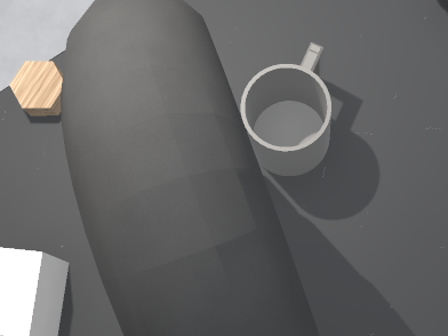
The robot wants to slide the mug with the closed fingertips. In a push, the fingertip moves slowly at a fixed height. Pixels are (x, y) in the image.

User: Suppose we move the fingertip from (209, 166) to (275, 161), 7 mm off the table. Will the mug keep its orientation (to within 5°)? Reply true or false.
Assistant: false
